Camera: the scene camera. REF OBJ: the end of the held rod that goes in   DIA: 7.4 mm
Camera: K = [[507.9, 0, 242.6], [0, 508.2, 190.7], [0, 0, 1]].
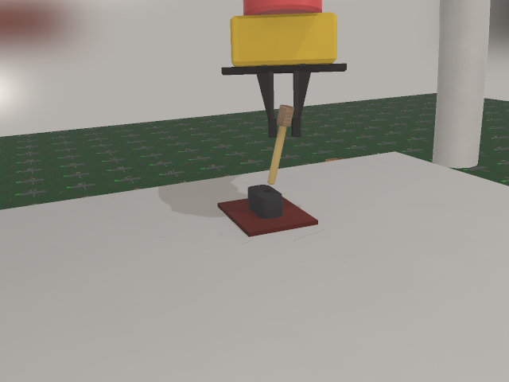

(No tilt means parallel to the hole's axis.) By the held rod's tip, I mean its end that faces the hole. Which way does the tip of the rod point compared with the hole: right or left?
Left
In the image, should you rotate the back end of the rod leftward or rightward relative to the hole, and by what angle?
Leftward, 12°
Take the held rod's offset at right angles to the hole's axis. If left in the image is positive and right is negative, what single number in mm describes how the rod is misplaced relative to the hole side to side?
-4.0 mm
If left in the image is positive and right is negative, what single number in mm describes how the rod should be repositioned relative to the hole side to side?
+4.0 mm
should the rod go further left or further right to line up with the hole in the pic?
further left
